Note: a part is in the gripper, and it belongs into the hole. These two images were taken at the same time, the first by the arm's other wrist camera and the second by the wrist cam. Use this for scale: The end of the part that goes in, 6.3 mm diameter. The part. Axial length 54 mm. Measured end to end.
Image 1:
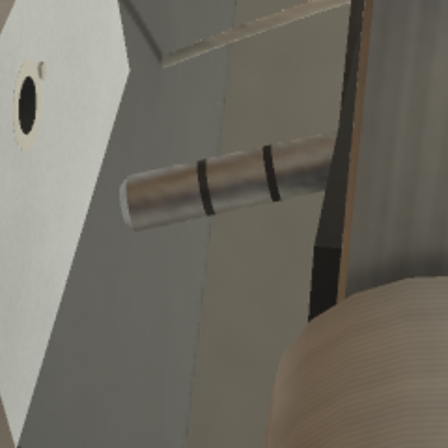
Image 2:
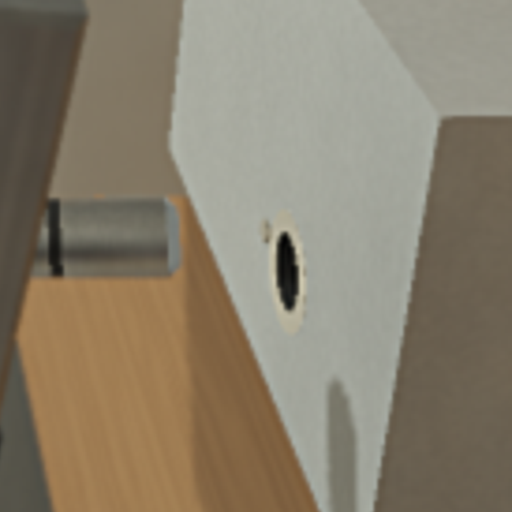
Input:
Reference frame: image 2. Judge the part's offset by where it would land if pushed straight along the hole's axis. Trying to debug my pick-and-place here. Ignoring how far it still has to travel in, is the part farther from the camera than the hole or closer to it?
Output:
Closer

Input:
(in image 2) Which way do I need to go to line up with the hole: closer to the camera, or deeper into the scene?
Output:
Deeper into the scene.

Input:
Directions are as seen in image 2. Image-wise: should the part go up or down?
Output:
Down

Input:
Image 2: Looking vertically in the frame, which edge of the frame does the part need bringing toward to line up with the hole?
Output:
The bottom edge

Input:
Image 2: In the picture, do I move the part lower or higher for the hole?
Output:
Move it lower in the picture.

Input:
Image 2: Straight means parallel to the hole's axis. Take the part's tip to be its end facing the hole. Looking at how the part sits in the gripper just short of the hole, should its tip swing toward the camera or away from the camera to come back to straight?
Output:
Its tip should swing 12° away from the camera.

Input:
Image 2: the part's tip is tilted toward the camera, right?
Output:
yes

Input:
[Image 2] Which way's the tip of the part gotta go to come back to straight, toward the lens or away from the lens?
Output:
Away
